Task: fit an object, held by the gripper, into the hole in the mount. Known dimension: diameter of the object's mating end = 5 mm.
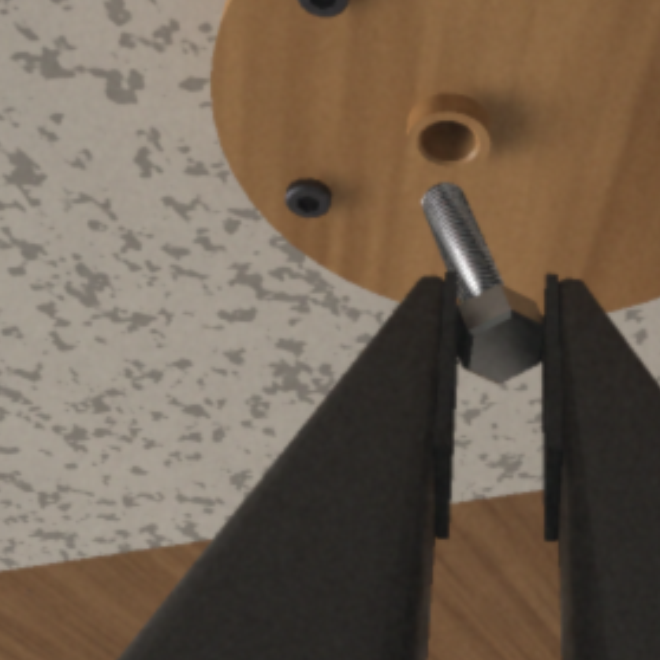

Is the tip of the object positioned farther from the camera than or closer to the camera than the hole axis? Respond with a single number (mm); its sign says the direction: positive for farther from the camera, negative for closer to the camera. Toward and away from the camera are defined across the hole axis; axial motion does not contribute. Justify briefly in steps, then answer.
Tip at [443, 200], hole at [448, 143]
Gap along the axis ≈ 12.0 mm
Pushed straight in, it lands at [447, 127]
Its miss has a component of 16.0 px closer to the camera
Scale that way ≈ 6.28 px/mm
Offset = 16.0 / 6.28 = 2.5 mm
Answer: -2.5
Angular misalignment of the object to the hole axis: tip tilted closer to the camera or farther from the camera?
farther
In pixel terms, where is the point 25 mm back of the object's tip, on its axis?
[499, 334]
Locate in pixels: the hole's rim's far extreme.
[447, 163]
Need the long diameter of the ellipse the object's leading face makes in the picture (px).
43 px
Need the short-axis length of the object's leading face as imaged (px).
36 px
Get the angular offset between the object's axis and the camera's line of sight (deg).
34°
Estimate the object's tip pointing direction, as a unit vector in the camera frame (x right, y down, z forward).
[-0.23, -0.56, 0.80]
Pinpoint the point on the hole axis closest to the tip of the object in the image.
[444, 216]
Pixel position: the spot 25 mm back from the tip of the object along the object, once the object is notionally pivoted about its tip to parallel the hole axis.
[432, 380]
